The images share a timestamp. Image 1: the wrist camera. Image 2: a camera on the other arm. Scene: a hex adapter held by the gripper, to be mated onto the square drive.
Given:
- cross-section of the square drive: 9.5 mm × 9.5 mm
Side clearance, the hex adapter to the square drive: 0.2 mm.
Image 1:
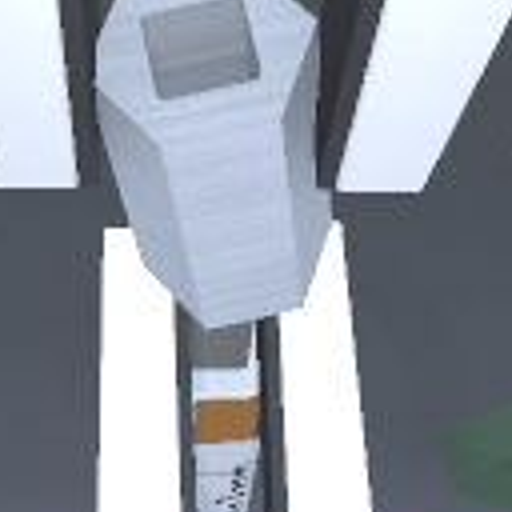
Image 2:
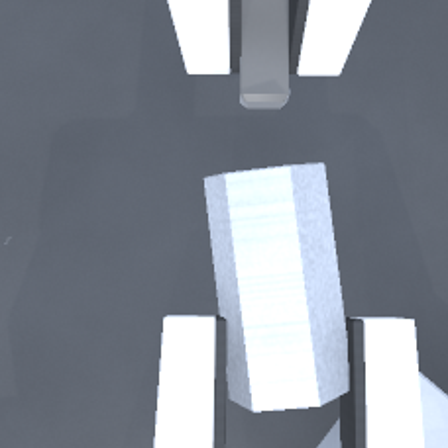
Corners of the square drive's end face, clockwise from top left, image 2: (244, 101), (285, 101), (282, 108), (243, 108)
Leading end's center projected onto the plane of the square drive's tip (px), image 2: (263, 95)
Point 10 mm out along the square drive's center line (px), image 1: (228, 186)
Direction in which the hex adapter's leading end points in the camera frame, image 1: [0.13, 0.43, 0.90]
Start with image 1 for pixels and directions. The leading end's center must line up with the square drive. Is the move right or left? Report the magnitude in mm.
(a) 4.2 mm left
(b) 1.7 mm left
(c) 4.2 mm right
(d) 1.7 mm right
b
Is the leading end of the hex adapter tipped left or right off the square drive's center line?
Right
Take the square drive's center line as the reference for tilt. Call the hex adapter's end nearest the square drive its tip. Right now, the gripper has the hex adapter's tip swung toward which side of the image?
Right
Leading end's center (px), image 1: (237, 246)
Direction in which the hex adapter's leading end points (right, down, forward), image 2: [-0.12, -0.99, 0.09]
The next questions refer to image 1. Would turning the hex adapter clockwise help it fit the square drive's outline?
Yes.
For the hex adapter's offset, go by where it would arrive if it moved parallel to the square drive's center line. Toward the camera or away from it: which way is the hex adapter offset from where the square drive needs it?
Toward
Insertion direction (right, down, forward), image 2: [0.01, -0.99, 0.15]
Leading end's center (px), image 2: (263, 169)
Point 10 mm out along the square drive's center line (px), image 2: (263, 155)
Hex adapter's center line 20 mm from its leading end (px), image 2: (276, 280)
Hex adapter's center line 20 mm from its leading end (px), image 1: (220, 157)
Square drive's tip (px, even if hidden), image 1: (225, 222)
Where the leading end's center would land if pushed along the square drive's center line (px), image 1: (232, 292)
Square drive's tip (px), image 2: (263, 105)
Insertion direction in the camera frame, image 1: [-0.01, 0.38, 0.93]
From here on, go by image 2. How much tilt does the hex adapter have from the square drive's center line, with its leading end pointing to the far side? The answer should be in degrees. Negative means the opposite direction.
-4
